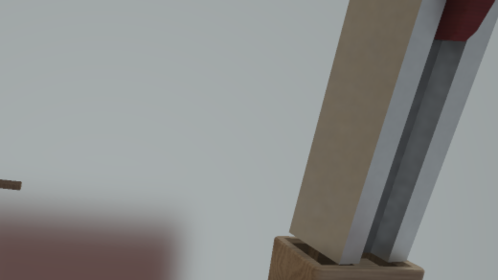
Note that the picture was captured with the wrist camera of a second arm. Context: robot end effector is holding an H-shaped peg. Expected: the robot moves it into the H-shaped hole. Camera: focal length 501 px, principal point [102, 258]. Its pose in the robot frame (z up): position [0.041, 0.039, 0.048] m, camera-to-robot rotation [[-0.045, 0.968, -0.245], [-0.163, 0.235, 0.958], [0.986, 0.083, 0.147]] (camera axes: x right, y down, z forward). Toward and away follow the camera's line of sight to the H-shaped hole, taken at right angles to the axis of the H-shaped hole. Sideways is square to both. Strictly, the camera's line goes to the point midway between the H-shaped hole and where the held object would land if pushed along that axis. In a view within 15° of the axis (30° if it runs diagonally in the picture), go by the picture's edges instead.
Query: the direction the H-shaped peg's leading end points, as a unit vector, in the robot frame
[0.78, 0.63, 0.05]
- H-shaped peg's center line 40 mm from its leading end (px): [406, 51]
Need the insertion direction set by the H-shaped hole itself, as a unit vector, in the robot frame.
[0.84, 0.54, 0.09]
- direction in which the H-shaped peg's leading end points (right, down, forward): [-0.09, 0.91, 0.42]
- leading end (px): [344, 246]
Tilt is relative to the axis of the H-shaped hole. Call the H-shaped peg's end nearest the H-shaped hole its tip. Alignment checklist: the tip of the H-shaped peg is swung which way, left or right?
left
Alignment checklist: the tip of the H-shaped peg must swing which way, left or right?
right
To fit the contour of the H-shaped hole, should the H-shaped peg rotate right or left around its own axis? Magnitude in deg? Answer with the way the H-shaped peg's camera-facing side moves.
left, 13°
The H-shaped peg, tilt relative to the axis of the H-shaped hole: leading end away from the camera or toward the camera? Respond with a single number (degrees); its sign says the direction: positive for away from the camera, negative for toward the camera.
4
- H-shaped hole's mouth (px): [343, 251]
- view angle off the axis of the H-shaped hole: 75°
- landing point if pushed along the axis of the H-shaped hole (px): [343, 251]
